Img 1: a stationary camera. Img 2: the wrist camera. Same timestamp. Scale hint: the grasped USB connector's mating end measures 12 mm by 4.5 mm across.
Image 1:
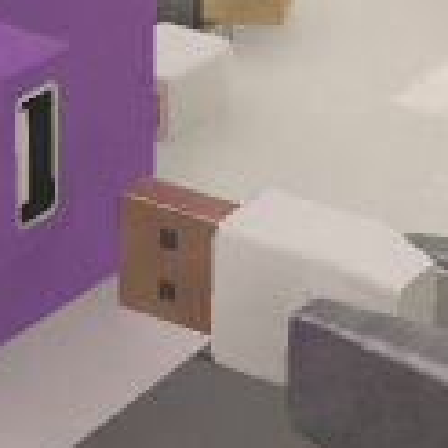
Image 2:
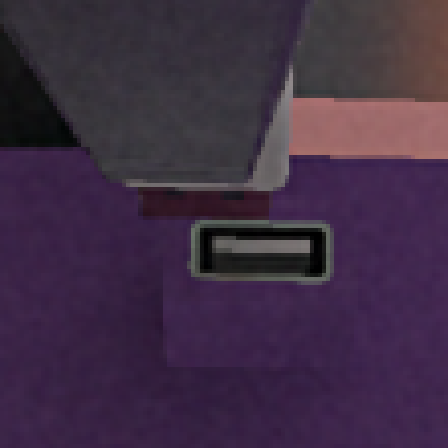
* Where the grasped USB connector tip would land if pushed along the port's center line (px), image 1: (35, 208)
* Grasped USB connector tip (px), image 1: (130, 240)
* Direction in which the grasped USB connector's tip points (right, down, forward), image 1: [-0.82, -0.25, 0.52]
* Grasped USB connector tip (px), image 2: (206, 197)
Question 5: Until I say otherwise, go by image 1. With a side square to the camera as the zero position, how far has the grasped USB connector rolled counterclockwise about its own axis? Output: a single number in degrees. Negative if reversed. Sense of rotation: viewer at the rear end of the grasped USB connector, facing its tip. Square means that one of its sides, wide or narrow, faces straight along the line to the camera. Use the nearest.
32
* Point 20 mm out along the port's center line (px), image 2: (265, 159)
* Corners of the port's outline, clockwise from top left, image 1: (18, 104), (52, 86), (53, 206), (20, 226)
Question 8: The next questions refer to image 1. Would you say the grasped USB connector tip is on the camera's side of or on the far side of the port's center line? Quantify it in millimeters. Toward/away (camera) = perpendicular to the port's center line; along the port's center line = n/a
2.6 mm to the far side
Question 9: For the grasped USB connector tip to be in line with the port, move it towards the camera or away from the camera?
Towards
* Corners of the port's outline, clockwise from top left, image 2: (198, 225), (325, 228), (325, 276), (196, 273)
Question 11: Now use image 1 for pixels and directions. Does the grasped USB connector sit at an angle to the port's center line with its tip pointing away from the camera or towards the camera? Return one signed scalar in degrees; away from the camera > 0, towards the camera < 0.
-1
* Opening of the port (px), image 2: (261, 250)
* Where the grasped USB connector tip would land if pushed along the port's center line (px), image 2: (207, 247)
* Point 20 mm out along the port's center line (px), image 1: (209, 212)
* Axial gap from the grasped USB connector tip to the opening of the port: 11.3 mm
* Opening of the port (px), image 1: (36, 156)
